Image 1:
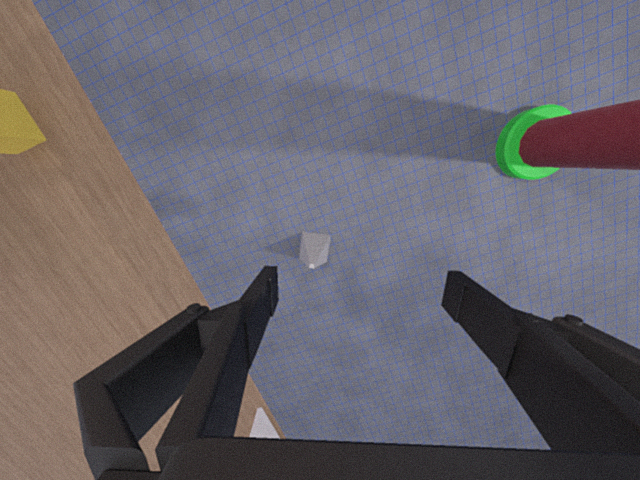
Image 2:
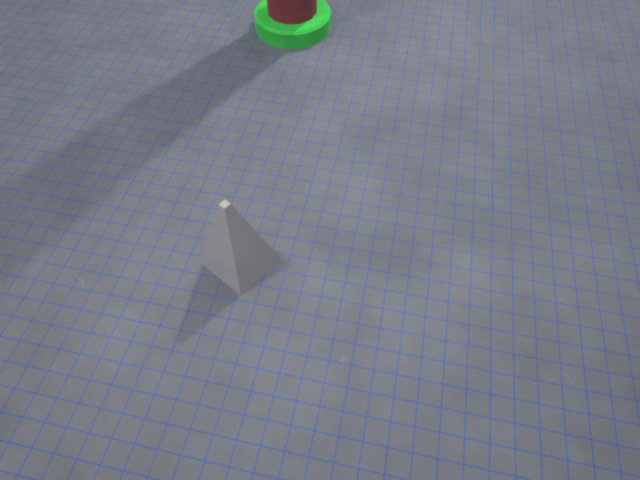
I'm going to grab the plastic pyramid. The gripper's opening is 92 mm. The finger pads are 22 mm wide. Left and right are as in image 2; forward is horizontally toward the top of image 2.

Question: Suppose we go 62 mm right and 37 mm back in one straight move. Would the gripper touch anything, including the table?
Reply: No
